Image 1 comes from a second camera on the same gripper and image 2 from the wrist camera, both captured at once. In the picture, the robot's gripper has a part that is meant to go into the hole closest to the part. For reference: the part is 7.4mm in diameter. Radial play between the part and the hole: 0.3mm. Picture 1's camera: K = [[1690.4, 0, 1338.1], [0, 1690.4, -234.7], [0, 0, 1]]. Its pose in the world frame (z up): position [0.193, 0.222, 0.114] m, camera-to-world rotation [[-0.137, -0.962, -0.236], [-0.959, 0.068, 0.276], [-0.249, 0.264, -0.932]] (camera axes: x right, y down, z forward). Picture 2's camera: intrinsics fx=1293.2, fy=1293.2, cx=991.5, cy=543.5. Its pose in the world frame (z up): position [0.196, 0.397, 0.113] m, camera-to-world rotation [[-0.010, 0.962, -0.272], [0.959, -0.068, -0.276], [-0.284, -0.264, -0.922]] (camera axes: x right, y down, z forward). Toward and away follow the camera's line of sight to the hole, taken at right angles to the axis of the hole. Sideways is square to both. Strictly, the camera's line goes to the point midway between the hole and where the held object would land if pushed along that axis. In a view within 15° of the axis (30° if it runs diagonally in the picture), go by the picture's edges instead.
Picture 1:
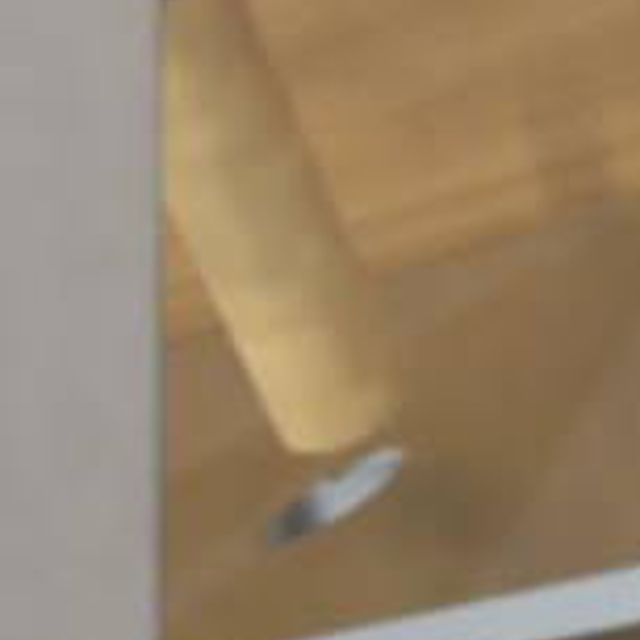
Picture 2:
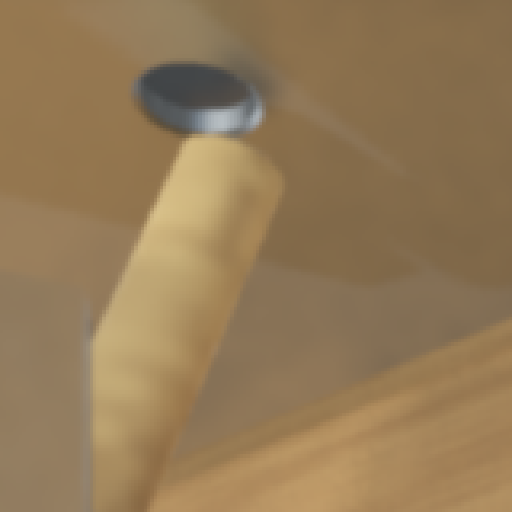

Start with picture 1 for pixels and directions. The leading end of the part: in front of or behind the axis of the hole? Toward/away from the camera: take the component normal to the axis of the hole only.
behind
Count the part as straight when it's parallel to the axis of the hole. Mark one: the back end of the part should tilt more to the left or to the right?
left
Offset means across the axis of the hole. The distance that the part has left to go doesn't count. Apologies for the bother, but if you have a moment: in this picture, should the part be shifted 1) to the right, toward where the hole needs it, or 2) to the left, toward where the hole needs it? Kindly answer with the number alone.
2
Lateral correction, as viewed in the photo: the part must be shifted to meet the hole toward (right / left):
Left
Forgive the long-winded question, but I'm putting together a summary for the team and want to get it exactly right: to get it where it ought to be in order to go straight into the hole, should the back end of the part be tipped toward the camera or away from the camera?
Away
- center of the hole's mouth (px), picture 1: [330, 497]
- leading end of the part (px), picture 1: [353, 417]
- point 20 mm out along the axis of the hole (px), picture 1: [166, 209]
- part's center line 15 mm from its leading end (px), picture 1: [264, 224]
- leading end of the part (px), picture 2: [238, 157]
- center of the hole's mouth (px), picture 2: [198, 102]
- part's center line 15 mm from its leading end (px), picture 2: [170, 312]
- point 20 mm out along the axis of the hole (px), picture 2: [209, 317]
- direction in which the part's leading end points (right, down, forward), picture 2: [0.11, -0.91, 0.40]
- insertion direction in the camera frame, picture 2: [-0.25, -0.91, 0.34]
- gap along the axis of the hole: 3 mm
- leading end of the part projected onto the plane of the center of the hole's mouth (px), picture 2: [236, 128]
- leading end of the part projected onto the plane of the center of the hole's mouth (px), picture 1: [376, 458]
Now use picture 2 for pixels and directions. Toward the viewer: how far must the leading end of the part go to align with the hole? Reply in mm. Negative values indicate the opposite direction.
+3
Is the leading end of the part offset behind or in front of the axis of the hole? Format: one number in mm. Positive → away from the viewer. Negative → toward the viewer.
+3
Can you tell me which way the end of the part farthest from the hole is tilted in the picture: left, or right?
Left
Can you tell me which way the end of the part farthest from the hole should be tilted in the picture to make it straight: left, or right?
Right
